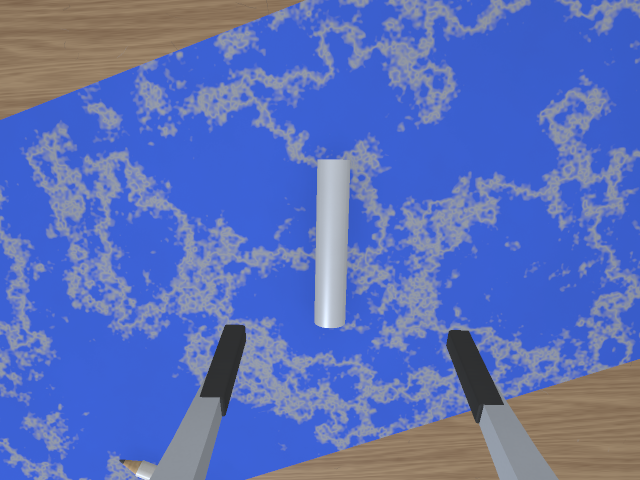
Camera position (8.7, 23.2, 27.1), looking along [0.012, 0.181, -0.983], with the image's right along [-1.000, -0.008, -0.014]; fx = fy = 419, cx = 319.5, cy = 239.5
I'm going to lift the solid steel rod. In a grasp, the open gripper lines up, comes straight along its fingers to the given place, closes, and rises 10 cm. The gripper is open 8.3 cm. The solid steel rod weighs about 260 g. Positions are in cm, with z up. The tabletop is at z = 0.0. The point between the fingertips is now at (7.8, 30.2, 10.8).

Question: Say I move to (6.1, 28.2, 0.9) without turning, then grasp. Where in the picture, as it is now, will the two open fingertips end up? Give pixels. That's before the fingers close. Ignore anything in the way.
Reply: (300, 241) and (431, 244)

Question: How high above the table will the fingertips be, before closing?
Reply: 0.9 cm

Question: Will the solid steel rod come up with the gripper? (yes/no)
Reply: yes

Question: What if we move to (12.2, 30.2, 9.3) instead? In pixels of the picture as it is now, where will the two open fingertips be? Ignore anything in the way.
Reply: (153, 319) and (338, 323)

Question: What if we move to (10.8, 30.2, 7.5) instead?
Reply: (197, 305) and (366, 309)

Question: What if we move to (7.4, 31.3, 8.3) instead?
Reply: (264, 335) and (439, 339)

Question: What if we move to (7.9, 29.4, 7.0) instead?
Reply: (257, 287) and (424, 291)
